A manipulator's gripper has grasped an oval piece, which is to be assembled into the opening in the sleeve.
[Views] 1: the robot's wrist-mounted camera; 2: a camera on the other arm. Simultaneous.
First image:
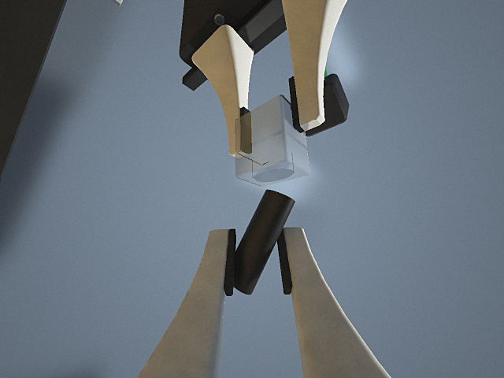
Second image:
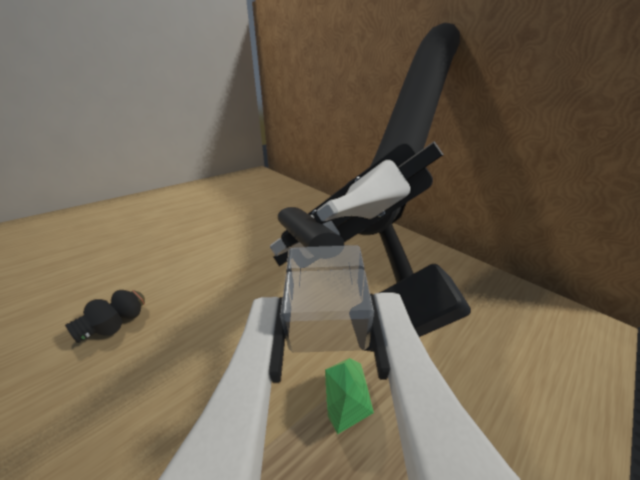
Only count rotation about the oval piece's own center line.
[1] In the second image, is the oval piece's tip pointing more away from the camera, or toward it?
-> Toward
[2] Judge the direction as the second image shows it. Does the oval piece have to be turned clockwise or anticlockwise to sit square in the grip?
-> Clockwise
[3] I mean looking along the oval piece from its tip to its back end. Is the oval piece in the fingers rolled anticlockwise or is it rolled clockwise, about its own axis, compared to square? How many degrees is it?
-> Anticlockwise, 27.2°
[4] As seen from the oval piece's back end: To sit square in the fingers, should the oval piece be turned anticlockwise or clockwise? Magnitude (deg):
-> Anticlockwise, 27.2°
